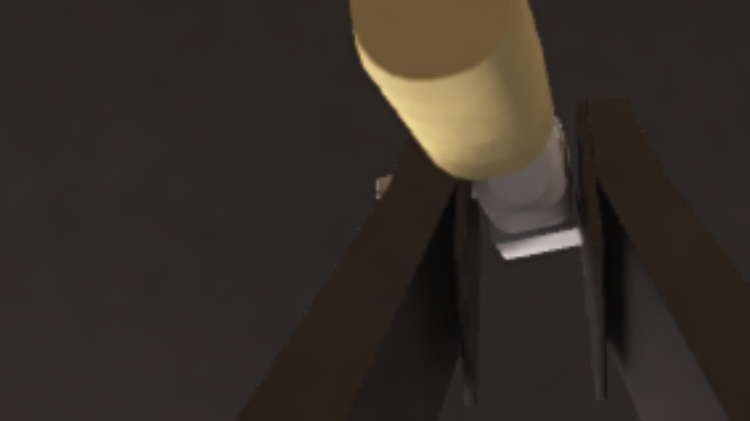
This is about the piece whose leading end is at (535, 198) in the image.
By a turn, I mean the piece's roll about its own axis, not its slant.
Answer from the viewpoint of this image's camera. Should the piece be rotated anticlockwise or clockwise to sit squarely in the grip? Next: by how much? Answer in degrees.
8.1° clockwise
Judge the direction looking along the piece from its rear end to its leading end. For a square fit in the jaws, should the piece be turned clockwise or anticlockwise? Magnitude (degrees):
8.1° clockwise
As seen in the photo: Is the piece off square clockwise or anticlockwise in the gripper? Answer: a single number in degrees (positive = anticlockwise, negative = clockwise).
8.1
